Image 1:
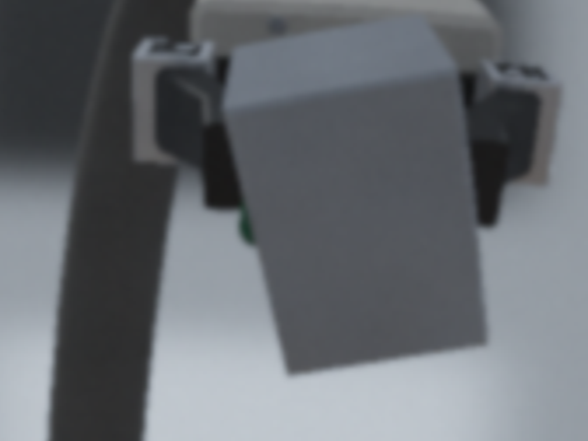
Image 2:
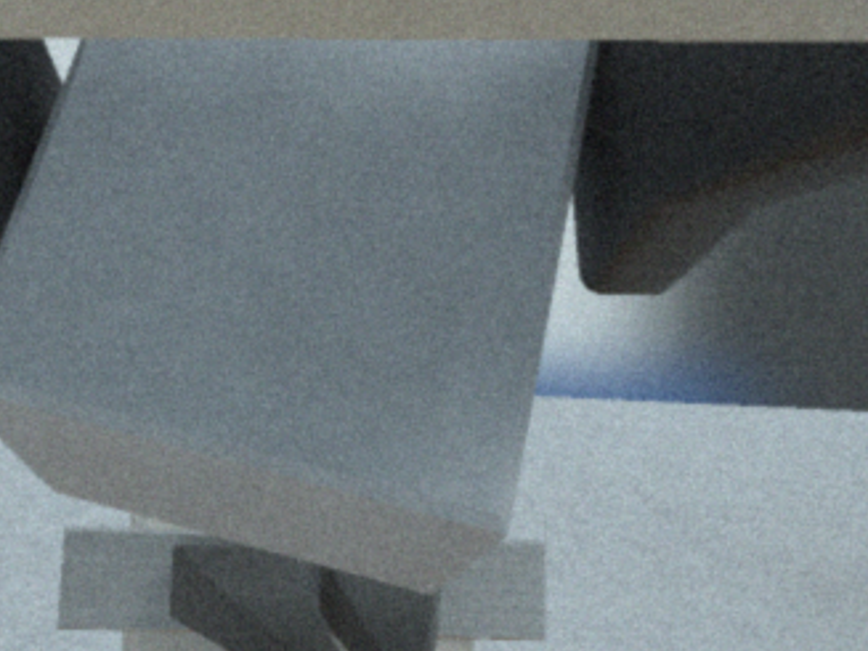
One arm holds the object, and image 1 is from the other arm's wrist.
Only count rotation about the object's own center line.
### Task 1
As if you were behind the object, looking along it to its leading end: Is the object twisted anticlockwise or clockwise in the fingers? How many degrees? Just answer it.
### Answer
14 deg clockwise
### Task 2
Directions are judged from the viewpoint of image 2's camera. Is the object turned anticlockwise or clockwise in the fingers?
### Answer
clockwise
